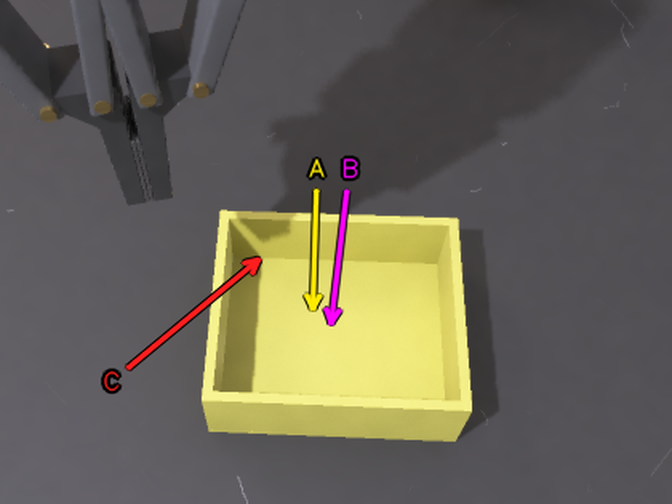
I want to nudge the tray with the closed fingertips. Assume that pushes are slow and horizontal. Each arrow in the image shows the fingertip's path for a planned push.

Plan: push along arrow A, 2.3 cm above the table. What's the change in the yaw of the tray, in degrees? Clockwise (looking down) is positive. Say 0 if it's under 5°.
-18
